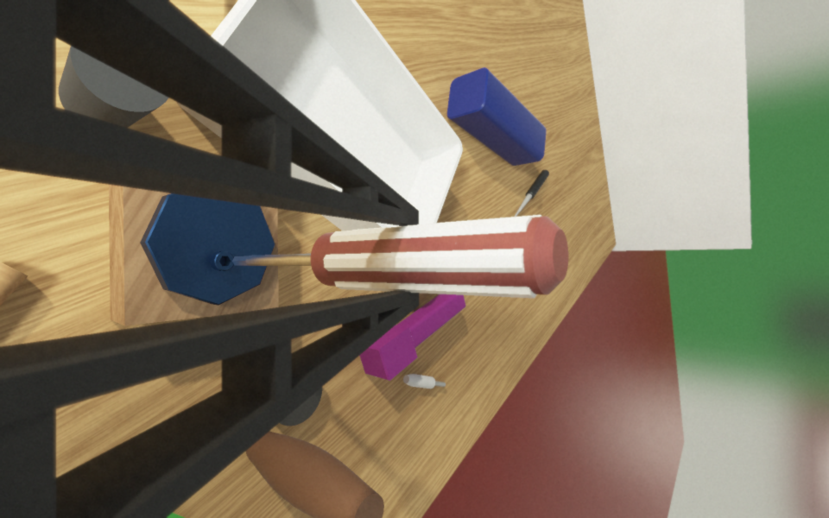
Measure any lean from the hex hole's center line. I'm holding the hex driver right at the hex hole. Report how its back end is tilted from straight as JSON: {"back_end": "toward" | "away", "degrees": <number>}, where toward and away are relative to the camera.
{"back_end": "away", "degrees": 5.6}
